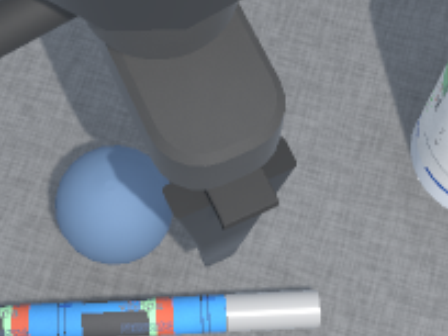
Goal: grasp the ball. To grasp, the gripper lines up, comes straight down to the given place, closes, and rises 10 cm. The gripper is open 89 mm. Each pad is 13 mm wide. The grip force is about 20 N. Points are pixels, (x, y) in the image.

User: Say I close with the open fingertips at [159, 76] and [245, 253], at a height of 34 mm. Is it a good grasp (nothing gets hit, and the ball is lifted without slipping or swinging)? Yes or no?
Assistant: No
